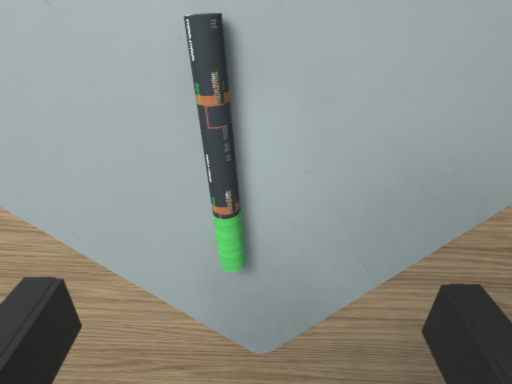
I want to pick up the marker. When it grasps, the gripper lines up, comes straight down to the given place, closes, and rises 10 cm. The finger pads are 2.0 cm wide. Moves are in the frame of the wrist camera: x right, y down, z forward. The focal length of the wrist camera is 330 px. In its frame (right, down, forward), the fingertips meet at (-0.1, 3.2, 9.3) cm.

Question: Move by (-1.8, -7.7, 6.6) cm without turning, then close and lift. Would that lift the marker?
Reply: Yes

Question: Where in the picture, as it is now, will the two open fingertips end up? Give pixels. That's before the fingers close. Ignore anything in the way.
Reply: (112, 96) and (319, 100)

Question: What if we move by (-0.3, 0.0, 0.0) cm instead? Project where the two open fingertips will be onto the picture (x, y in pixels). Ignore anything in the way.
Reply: (63, 302) and (418, 308)

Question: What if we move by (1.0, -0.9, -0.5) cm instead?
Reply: (101, 273) and (475, 279)

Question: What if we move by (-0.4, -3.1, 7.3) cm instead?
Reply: (146, 192) and (346, 195)
